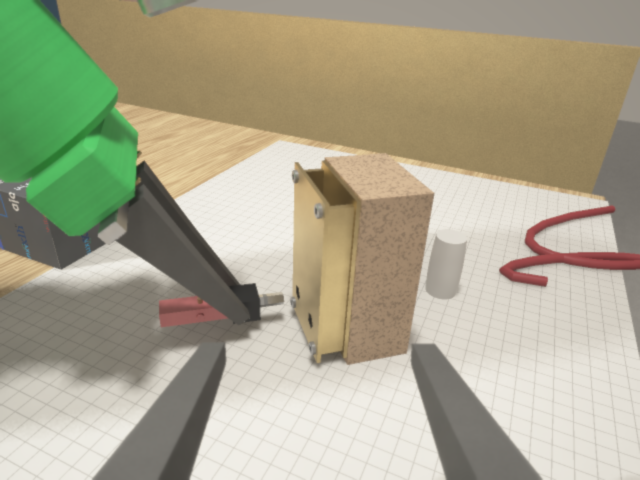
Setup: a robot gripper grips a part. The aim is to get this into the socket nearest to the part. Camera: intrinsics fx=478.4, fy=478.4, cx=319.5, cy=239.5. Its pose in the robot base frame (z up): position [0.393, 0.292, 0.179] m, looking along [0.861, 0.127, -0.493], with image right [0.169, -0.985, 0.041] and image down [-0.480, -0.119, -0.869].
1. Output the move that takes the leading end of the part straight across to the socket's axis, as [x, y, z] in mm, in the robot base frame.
[-4.5, -2.3, 6.2]

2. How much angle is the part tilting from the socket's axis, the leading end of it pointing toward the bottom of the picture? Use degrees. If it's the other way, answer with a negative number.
1

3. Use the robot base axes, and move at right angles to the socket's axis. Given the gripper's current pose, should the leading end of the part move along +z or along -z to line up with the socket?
+z

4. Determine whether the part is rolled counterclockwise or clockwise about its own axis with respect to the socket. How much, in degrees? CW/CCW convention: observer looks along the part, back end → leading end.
Unclear from this view: probably between 26 degrees clockwise and 11 degrees counterclockwise. I'd look again from closer, or from another side.

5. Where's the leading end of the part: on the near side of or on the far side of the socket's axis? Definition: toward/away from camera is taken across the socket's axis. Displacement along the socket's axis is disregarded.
Far side

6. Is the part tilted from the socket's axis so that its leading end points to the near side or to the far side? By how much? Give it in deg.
1 degree to the near side

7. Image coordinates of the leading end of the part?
(283, 298)

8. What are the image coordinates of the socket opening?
(297, 292)

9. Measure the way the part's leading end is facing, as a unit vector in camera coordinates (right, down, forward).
[0.96, -0.09, 0.25]

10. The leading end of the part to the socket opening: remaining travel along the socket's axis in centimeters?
0.72 cm

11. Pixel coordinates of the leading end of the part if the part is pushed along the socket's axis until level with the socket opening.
(295, 296)

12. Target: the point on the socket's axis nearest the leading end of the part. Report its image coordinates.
(285, 294)
